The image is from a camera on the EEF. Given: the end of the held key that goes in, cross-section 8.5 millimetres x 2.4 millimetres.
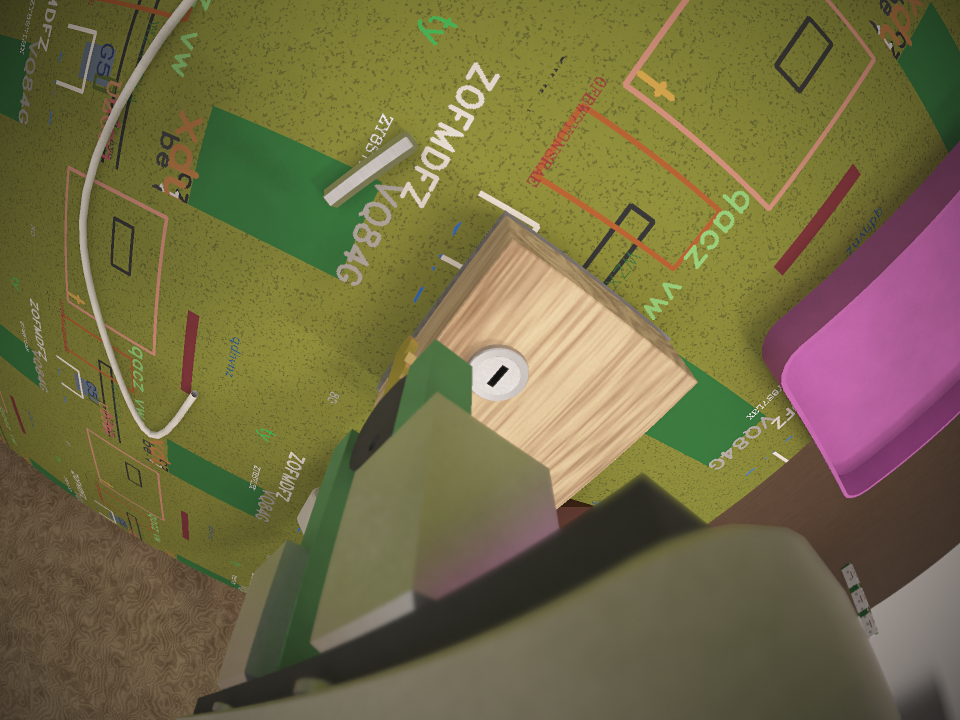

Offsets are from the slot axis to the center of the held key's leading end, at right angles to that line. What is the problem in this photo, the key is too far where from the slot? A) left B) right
A
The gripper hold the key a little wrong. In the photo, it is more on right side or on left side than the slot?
Left side
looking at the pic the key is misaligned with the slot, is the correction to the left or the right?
to the right
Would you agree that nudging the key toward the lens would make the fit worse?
Yes
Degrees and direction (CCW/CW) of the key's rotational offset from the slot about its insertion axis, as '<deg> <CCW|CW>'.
6 CW
